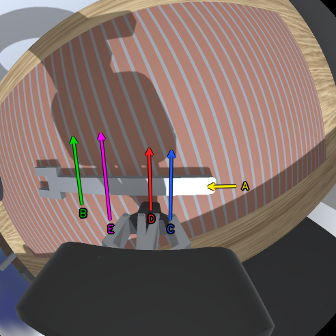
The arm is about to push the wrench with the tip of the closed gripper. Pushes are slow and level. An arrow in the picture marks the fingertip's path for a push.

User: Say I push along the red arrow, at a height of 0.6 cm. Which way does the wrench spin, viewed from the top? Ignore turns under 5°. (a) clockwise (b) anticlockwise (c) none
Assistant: b
